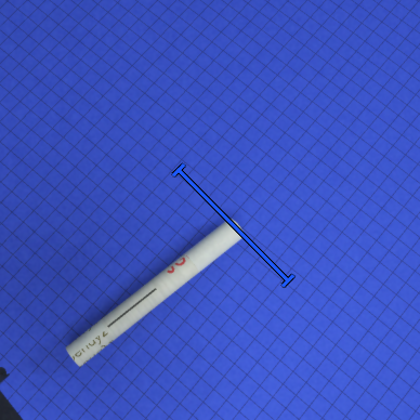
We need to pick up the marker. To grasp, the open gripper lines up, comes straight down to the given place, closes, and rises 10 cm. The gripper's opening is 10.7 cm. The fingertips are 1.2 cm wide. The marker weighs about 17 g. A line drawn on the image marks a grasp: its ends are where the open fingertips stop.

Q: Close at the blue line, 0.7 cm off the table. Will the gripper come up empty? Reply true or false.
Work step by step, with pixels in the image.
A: Open fingertips: (178, 170) and (288, 280)
Way in: clear.
The fingers overlap it by 0.9 cm from their tips.
Width at the pads: 1.5 cm
Once gripped, the pads press on it head-on.
Weight: about 17 g
Center of mass: (156, 290), 6.8 cm horizontally from the middle of where it's gripped
The pads can hold that.
Answer: false
